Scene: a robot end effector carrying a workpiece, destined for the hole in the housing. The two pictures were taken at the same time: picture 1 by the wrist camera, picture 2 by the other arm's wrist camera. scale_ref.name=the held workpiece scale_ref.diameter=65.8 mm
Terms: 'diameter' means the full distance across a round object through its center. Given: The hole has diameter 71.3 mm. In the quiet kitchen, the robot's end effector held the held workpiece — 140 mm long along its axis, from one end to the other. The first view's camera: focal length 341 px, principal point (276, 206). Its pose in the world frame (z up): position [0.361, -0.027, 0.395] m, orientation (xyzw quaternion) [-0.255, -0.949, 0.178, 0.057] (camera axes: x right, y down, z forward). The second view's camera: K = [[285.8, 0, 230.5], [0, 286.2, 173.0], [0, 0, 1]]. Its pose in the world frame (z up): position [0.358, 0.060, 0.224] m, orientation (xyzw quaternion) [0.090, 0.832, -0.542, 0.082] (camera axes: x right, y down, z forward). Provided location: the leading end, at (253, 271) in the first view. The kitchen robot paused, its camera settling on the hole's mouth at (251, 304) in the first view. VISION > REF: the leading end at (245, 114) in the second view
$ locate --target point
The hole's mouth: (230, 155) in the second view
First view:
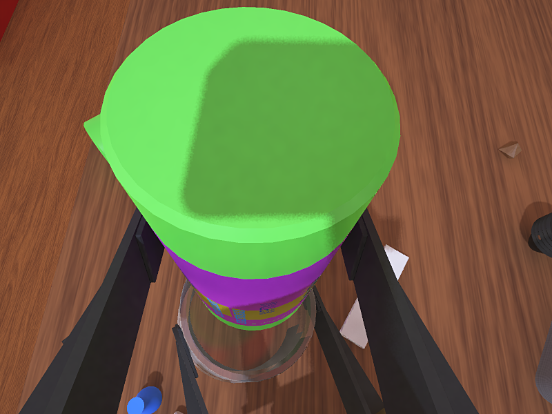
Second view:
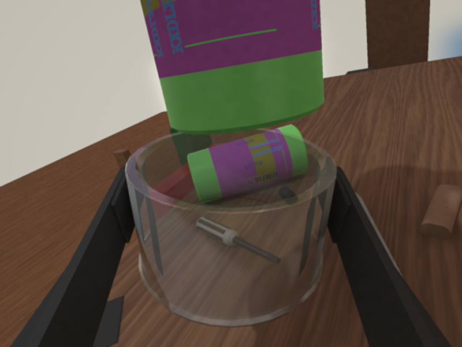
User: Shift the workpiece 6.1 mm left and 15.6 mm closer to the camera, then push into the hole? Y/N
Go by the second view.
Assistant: No. Tilt the workpiece's rear end 9° right and 5° closer to the camera, pivoting on its leading end. Then make that move, and push it straight in.
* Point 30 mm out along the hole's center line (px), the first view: (261, 294)
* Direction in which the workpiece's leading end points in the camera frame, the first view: [-0.06, 0.44, 0.90]
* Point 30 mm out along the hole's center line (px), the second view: (230, 79)
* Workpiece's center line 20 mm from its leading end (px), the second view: (238, 66)
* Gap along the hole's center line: 13.0 mm
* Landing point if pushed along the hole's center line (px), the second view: (245, 142)
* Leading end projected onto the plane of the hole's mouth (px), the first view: (250, 277)
